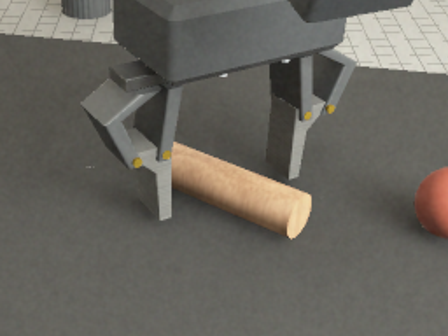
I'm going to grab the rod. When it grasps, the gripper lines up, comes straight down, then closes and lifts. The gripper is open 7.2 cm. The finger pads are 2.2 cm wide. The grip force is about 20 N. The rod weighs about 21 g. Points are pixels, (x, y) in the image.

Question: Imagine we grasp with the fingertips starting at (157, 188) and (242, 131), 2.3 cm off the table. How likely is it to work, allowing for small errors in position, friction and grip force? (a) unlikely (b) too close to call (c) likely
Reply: a
